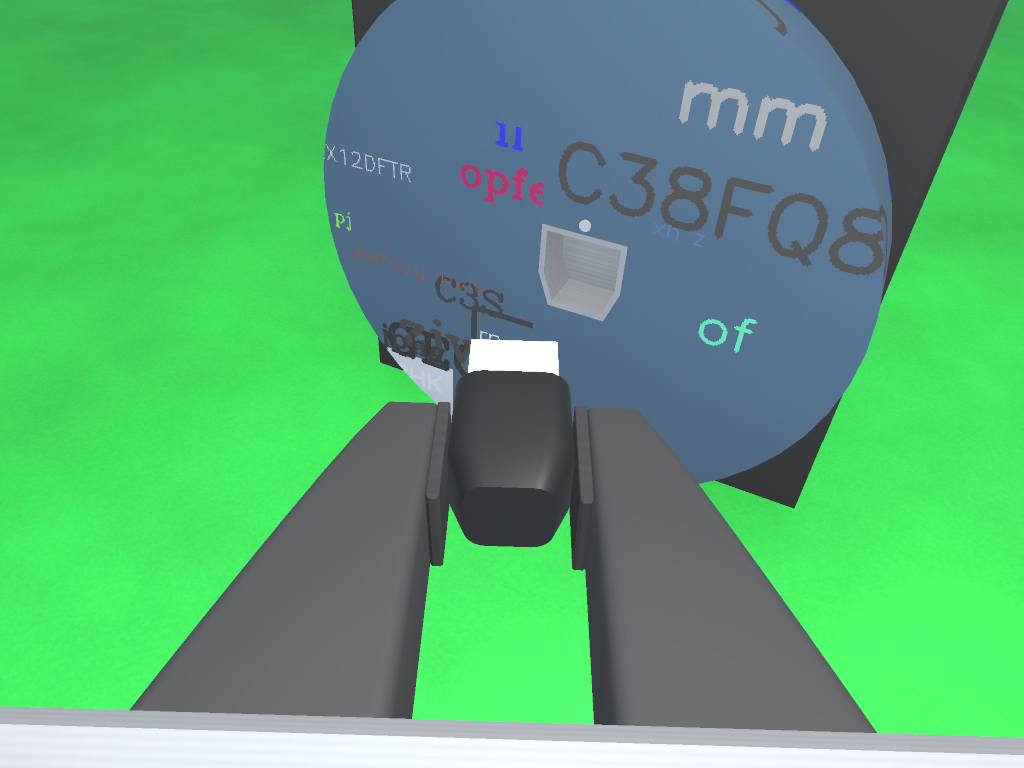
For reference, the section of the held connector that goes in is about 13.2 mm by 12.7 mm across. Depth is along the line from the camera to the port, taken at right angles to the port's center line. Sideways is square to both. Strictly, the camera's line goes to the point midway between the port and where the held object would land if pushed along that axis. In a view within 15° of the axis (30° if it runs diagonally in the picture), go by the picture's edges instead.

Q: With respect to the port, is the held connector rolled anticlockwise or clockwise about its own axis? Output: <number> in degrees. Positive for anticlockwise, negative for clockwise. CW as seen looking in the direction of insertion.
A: 1.4
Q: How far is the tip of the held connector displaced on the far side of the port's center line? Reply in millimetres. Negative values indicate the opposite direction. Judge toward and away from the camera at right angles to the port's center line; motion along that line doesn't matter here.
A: 3.2
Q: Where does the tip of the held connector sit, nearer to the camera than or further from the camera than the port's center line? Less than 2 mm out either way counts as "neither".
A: further
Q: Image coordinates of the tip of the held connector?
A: (513, 373)
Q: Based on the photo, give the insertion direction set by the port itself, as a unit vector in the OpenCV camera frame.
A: [0.43, -0.57, 0.70]
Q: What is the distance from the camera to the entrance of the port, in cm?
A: 13.8 cm
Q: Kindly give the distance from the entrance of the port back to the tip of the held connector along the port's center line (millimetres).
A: 25.7
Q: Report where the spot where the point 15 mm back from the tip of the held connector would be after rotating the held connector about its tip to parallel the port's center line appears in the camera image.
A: (467, 434)
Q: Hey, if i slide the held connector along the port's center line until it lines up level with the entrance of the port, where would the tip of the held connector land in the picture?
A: (576, 291)
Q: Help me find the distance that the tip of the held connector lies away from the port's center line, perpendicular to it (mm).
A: 3.5
